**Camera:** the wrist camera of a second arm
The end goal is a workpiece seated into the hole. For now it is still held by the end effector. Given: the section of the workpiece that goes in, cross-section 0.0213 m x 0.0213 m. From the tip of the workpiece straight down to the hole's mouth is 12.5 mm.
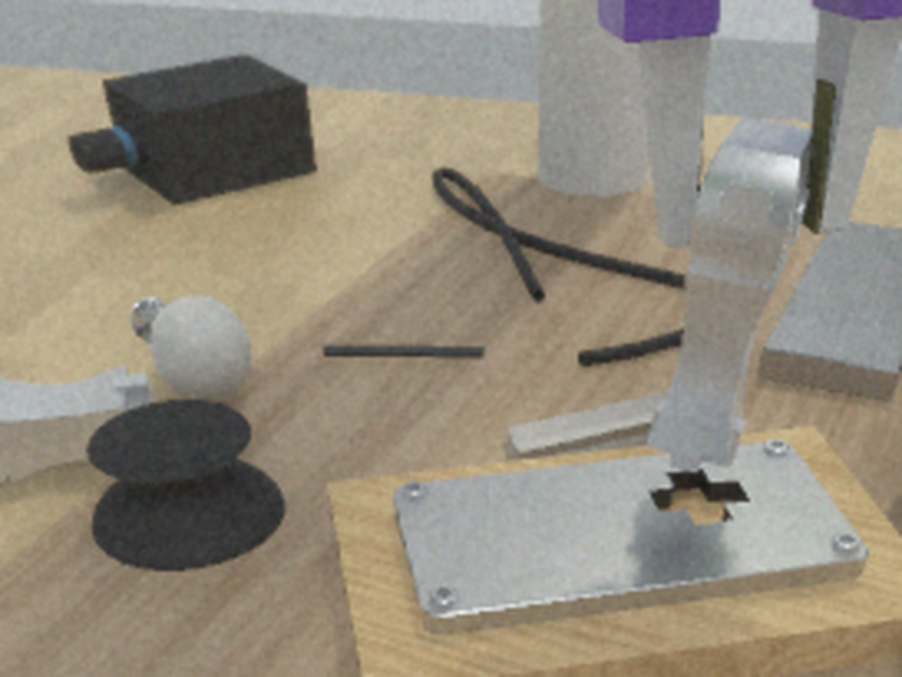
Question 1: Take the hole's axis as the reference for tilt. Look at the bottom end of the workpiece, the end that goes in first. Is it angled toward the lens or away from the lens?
toward

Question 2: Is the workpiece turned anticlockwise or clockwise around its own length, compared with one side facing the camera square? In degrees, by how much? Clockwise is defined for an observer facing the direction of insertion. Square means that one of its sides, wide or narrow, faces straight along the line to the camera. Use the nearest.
Clockwise, 5°

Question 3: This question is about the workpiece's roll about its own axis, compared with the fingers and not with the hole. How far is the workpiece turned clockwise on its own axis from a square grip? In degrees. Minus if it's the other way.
23

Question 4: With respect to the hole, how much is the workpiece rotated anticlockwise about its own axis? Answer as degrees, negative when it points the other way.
-30

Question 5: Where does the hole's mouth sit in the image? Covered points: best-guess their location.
[699, 495]

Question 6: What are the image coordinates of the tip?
[691, 452]

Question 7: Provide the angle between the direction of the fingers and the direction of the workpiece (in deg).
11°

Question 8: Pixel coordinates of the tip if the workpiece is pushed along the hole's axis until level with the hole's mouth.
[684, 497]

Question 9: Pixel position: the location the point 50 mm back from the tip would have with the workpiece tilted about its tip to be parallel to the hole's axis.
[722, 233]
